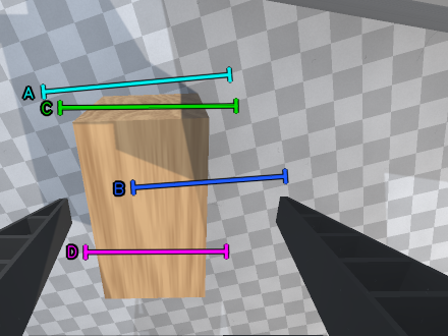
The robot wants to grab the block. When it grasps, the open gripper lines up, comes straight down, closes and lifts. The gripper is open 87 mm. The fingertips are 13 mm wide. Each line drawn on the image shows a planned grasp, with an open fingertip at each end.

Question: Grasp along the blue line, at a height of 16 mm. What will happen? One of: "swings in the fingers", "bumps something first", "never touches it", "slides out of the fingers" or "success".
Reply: bumps something first
